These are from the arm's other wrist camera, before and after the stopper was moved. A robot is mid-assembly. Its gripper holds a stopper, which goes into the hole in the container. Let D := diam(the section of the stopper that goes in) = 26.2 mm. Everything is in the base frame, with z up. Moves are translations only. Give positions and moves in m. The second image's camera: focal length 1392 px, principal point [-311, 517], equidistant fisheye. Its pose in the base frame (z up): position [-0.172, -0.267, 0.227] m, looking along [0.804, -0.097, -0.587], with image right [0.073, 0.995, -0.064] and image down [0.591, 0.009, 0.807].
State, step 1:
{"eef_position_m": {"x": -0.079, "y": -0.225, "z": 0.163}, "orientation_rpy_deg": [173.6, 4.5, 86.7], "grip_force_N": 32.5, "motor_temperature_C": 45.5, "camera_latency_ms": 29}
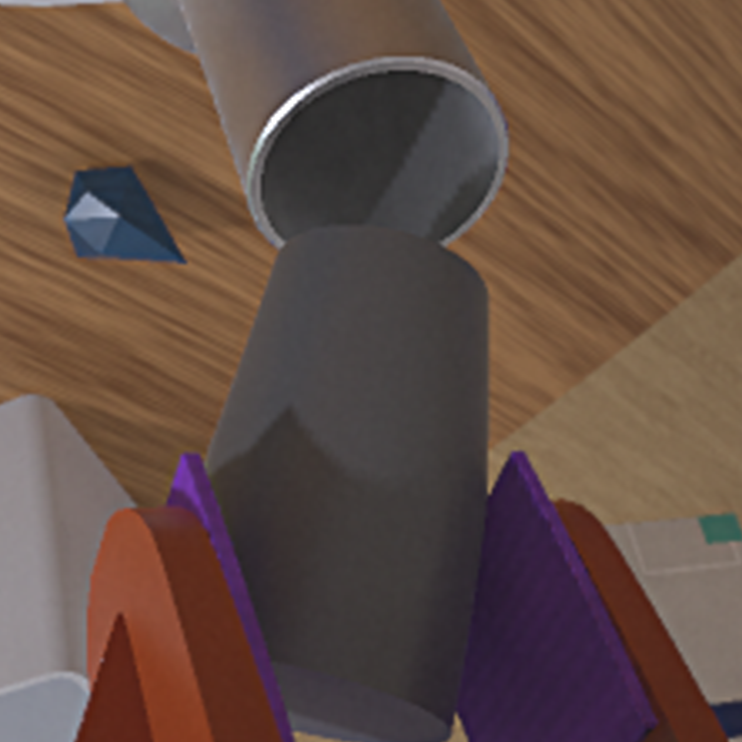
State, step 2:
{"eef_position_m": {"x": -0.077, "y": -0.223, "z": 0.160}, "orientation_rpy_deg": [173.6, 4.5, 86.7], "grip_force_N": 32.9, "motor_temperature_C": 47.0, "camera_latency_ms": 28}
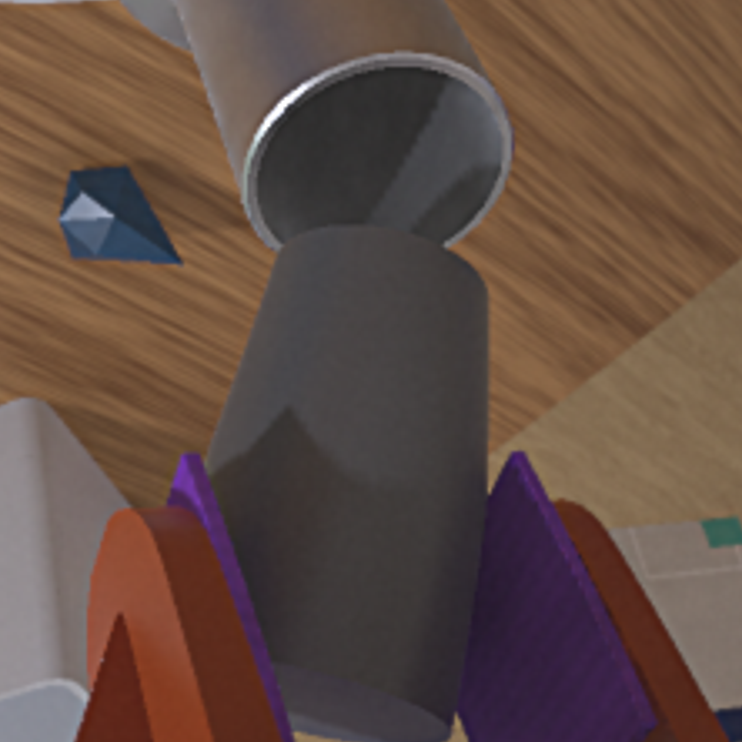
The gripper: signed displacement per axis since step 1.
{"x": 0.002, "y": 0.002, "z": -0.003}

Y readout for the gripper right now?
-0.223

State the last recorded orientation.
[173.6, 4.5, 86.7]

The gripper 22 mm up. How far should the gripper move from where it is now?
{"x": 0.000, "y": 0.000, "z": 0.022}
